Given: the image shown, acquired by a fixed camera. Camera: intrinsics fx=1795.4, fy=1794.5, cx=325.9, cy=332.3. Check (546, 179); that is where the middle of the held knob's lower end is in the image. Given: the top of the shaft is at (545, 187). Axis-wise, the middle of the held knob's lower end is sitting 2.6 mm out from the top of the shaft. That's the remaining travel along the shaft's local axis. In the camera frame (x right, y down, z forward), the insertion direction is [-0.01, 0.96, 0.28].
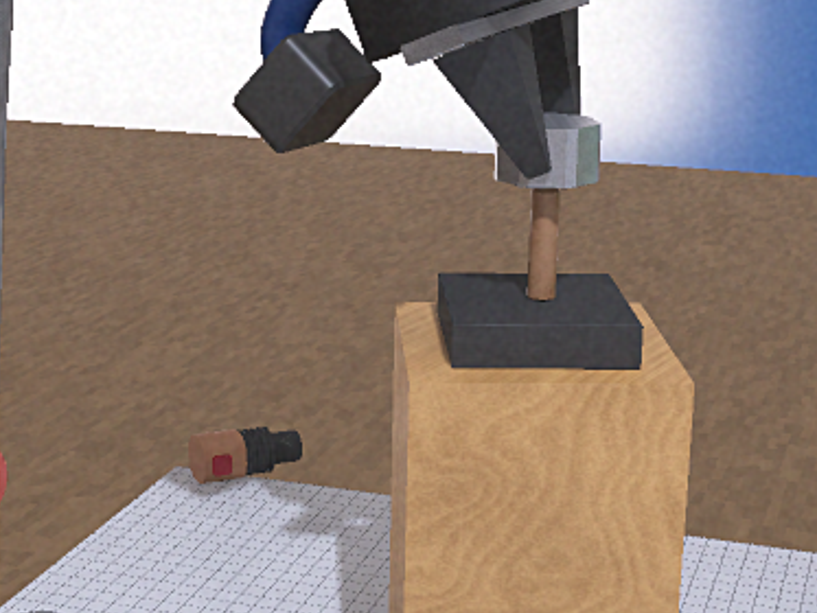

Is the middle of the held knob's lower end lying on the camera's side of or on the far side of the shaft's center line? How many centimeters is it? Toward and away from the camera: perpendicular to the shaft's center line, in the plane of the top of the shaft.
Hard to tell from this view: probably between 0.80 cm to the camera's side and 0.60 cm to the far side. A closer look or another angle would help.
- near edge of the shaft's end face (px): (545, 189)
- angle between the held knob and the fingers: 23°
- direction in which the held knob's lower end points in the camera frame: [0.00, 0.96, 0.27]
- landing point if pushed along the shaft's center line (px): (545, 187)
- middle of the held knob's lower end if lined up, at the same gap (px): (546, 179)
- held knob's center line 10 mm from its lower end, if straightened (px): (547, 146)
